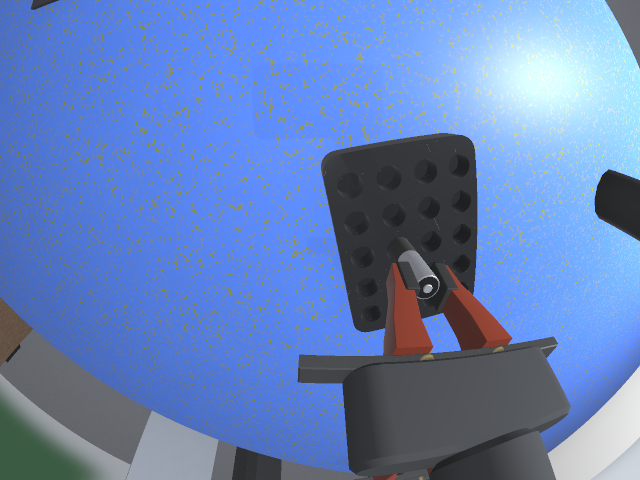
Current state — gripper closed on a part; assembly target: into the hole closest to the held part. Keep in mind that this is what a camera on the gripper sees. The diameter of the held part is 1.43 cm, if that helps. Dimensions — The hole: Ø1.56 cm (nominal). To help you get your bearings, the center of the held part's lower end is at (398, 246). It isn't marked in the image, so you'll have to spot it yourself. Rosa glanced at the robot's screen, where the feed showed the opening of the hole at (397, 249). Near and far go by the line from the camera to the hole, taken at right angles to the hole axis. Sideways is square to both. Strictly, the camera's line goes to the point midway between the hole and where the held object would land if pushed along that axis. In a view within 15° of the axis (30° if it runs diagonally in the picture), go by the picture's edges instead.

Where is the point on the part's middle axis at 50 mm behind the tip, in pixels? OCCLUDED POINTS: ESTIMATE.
(427, 288)
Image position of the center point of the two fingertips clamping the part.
(417, 273)
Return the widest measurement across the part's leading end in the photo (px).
22 px
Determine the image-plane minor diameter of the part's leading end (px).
19 px
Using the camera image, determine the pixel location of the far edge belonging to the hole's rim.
(403, 257)
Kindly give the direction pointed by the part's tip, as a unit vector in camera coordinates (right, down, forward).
[-0.05, -0.40, 0.92]
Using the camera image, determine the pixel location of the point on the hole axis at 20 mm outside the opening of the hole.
(407, 263)
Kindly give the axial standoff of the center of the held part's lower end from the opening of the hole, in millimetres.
0.1 mm
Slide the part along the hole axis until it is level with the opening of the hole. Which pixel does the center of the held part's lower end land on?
(398, 246)
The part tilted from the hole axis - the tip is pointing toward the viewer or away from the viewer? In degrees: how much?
0°
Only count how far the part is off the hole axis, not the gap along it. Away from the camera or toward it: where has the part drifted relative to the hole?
Toward it
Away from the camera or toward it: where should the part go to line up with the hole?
Away from it
